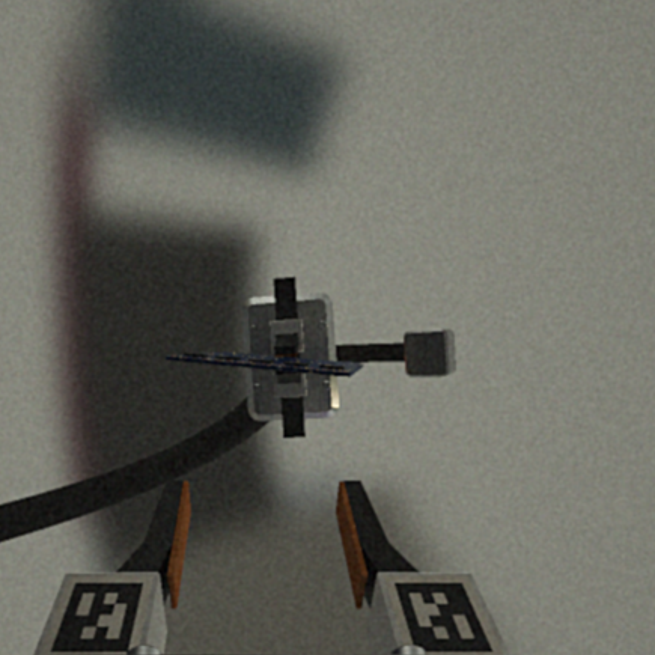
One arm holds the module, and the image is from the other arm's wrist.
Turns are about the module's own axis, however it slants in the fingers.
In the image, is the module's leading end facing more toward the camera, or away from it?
toward
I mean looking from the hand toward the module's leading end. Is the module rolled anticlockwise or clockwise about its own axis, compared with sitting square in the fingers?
anticlockwise
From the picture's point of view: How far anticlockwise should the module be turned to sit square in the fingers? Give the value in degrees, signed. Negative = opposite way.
+8
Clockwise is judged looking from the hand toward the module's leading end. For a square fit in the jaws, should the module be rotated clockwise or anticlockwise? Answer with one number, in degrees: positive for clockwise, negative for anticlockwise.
+8
